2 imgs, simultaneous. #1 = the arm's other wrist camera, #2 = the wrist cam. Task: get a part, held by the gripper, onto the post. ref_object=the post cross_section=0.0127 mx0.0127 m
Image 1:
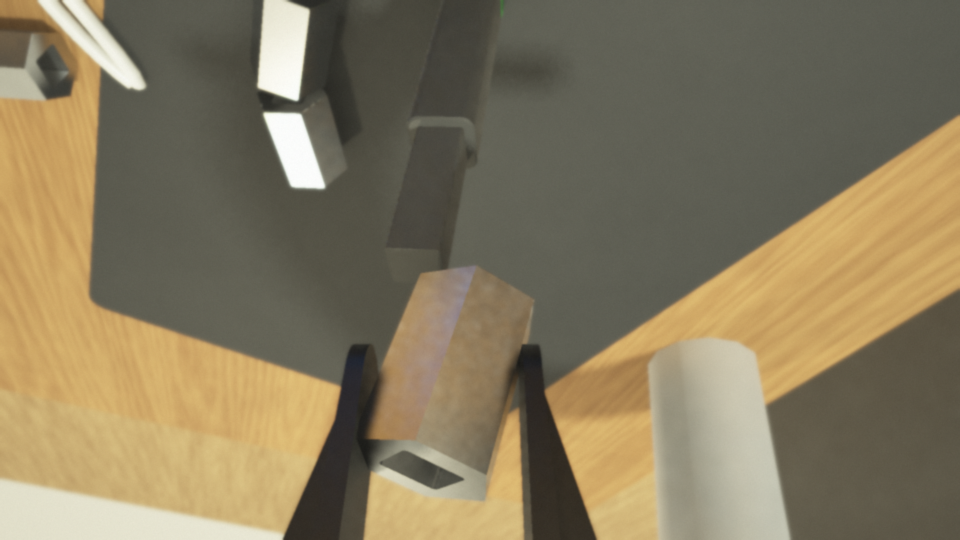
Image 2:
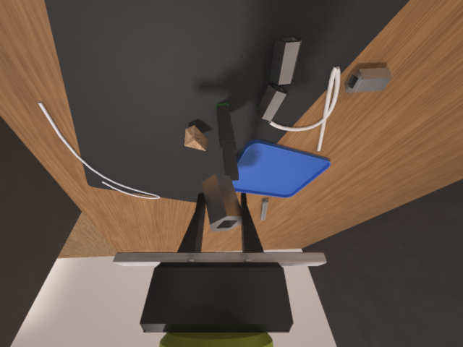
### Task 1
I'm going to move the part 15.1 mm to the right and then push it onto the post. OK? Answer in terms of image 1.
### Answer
No. That move goes the wrong way. Tilt the part's tail end 8.9 degrees to the right, pivoting on its leading end. Roll it 34.2 degrees anticlockwise, as seen from its tail end. Move the part 15.1 mm to the left. Then guide it straight on.
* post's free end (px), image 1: x=415, y=266
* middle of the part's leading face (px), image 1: x=476, y=304
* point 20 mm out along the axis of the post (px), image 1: x=399, y=340
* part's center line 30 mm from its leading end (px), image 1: x=435, y=426
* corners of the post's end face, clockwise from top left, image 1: x=383, y=247, x=439, y=249, x=445, y=284, x=393, y=281
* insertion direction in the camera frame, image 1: [0.11, -0.78, 0.62]
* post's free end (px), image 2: x=232, y=177
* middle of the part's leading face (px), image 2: x=216, y=183
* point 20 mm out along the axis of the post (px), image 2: x=234, y=195
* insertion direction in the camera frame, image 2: [-0.11, -0.77, 0.62]
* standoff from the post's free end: 7.5 mm
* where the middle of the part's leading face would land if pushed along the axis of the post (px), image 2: x=216, y=176
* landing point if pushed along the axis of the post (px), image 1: x=480, y=277
